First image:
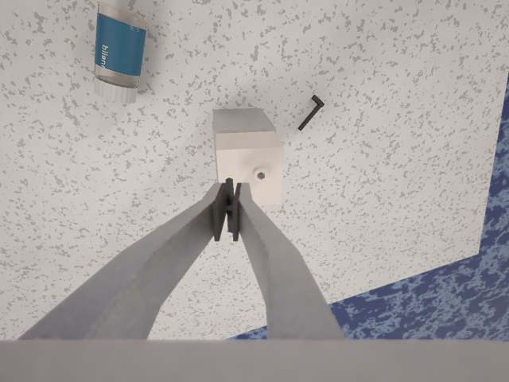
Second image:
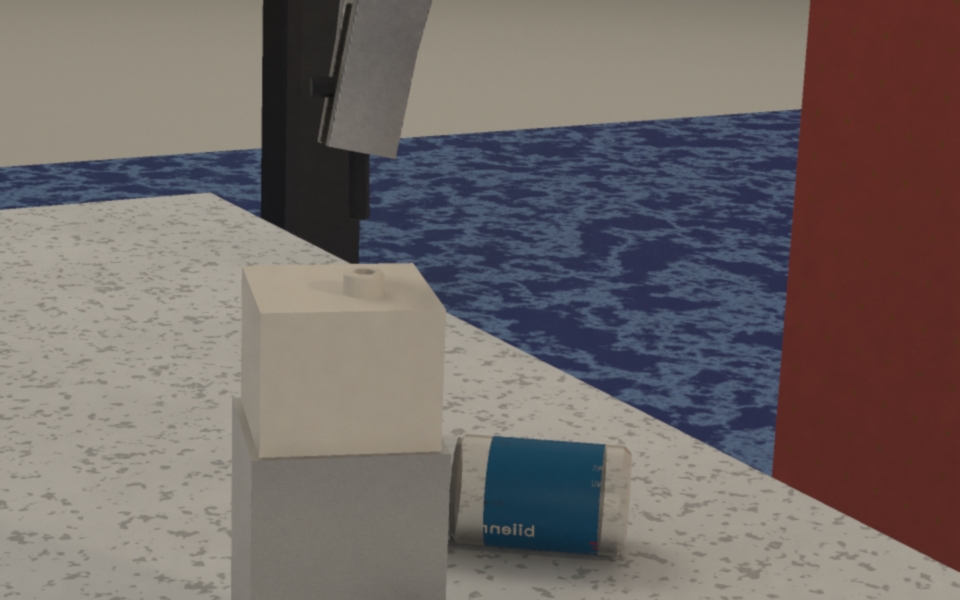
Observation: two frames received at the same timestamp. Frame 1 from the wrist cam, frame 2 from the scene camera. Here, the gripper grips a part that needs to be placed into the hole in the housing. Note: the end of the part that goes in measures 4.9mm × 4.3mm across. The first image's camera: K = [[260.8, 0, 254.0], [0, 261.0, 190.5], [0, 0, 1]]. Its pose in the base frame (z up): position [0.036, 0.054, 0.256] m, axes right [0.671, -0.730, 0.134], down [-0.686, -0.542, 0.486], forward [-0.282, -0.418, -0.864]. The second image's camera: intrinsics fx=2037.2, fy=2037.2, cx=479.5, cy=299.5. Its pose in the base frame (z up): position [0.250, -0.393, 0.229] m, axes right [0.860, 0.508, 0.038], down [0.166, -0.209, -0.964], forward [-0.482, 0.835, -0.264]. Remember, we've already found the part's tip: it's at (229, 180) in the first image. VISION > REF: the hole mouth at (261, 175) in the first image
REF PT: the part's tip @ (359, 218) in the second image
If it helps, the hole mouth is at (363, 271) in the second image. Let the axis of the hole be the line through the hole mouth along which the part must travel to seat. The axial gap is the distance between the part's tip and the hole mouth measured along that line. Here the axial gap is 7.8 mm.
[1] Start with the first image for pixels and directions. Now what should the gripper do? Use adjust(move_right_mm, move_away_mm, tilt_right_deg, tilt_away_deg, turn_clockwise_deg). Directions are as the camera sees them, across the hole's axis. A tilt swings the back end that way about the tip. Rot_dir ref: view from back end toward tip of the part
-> adjust(19.5, 5.7, 2, -1, 0)
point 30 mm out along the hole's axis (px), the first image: (269, 200)
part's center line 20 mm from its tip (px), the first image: (230, 198)
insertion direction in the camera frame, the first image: [-0.13, -0.49, 0.86]
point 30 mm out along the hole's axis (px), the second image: (367, 143)
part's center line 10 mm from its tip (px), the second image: (359, 177)
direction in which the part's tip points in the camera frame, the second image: [-0.01, 0.97, 0.25]
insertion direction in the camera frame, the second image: [-0.04, 0.96, 0.26]
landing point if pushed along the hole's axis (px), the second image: (358, 250)
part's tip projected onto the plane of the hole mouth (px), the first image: (228, 175)
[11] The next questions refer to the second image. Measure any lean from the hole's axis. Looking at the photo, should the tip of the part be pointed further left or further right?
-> It should be pointed further left.
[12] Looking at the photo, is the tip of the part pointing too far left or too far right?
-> It's pointing too far right.
